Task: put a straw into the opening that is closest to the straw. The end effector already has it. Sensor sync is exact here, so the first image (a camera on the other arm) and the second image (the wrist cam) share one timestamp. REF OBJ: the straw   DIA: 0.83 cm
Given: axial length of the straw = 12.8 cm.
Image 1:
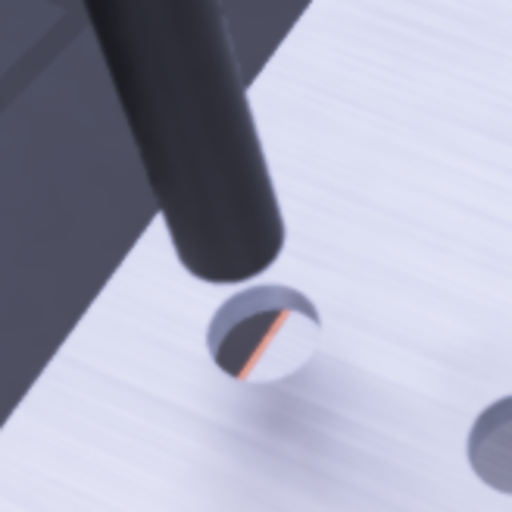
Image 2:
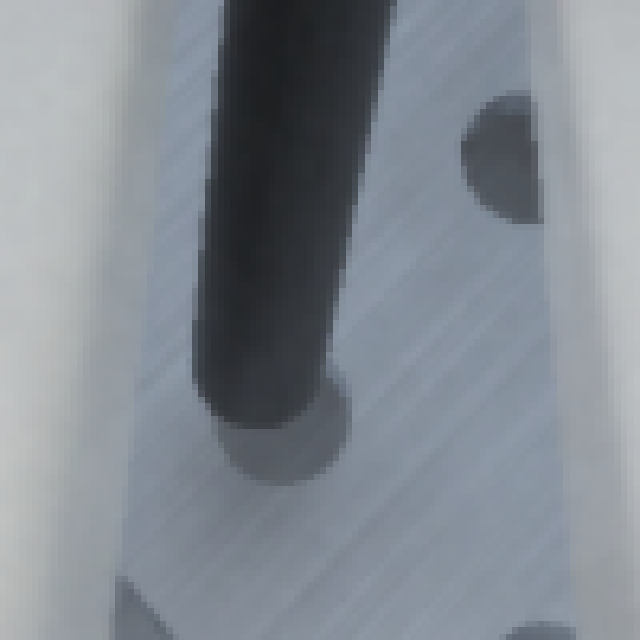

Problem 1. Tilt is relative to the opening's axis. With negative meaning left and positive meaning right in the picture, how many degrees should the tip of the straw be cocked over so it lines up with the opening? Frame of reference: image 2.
2°

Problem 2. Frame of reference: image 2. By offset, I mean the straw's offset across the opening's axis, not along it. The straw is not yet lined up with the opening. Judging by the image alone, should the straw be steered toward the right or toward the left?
Toward the right

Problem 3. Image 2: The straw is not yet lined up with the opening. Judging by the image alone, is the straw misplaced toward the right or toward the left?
Toward the left
